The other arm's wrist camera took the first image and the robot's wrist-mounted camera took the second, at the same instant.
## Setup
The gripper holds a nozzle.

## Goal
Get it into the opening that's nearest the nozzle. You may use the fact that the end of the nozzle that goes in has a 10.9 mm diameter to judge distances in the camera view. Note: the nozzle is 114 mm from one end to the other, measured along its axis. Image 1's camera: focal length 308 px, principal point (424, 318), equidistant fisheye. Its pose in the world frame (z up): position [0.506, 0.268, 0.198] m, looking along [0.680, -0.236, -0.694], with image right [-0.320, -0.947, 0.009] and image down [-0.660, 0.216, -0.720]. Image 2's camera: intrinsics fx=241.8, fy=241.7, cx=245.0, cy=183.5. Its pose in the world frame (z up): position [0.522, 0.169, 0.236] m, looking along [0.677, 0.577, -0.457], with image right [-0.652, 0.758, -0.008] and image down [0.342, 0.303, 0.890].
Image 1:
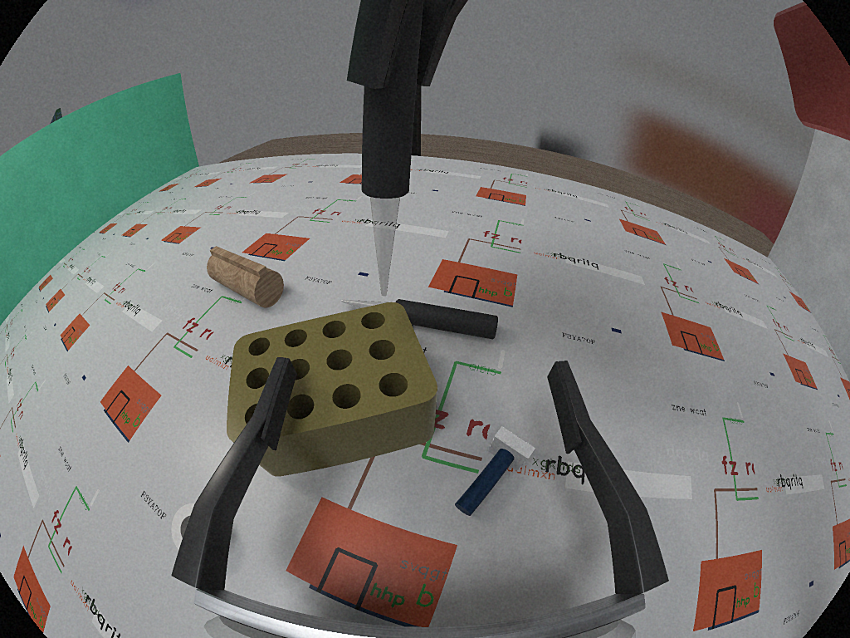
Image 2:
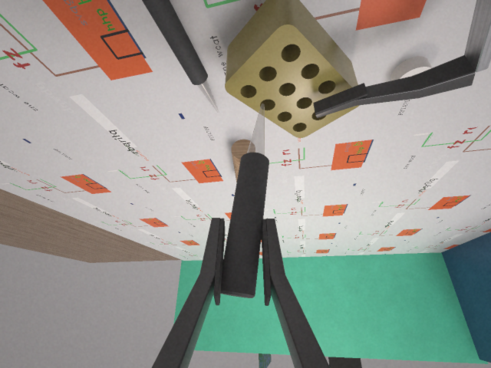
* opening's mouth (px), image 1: (382, 349)
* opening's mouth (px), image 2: (267, 74)
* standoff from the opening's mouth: 30.7 mm
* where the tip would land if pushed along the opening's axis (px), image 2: (261, 72)
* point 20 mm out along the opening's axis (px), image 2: (268, 94)
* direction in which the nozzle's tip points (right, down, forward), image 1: [-0.08, 0.79, 0.61]

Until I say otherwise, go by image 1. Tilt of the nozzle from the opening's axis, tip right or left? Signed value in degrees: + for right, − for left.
-5

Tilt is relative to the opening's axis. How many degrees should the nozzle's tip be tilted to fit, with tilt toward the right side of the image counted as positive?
5°

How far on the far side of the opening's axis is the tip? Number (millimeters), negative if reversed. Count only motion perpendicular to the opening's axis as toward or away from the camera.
2.6

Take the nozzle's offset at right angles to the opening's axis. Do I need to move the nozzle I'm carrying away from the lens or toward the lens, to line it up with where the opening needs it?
I need to move it toward the lens.
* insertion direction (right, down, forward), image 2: [0.01, -0.89, 0.46]
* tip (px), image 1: (383, 294)
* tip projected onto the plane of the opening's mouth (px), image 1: (389, 344)
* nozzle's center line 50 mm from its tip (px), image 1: (386, 172)

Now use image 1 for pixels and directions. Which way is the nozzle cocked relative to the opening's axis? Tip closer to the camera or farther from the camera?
closer

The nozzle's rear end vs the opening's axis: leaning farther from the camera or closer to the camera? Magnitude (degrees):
farther, 5°

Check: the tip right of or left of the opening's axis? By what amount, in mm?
right, 3.8 mm

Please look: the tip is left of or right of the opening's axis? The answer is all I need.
right
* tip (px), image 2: (262, 104)
